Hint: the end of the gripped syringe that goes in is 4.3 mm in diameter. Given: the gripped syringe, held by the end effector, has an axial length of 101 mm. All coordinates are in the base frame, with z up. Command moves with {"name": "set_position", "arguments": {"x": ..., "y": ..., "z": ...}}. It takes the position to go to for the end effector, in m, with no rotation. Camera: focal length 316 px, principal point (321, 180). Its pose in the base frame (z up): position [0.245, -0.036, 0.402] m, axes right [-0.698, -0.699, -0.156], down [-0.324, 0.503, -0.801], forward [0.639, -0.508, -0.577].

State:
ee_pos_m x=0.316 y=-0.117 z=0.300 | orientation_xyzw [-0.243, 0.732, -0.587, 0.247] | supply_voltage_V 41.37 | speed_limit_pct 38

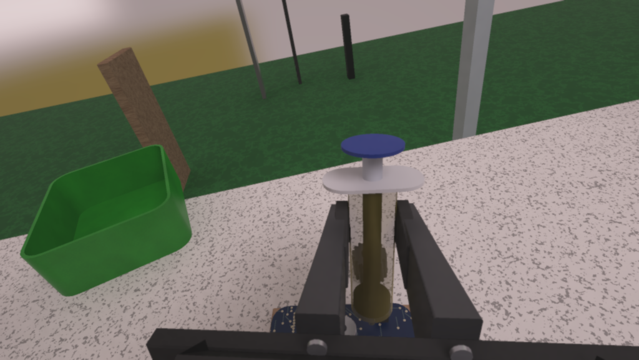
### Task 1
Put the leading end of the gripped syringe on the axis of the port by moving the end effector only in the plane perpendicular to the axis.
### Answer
{"name": "set_position", "arguments": {"x": 0.326, "y": -0.105, "z": 0.301}}
